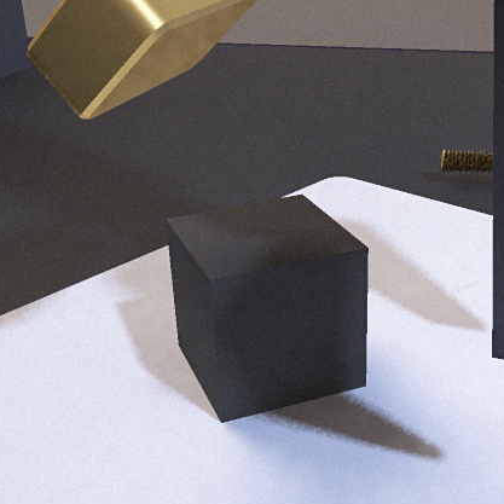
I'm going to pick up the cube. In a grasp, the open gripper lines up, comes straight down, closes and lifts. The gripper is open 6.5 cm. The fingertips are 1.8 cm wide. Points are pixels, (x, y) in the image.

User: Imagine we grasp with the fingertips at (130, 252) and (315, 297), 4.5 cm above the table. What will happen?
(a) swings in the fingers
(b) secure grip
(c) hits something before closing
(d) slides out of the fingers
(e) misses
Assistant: d
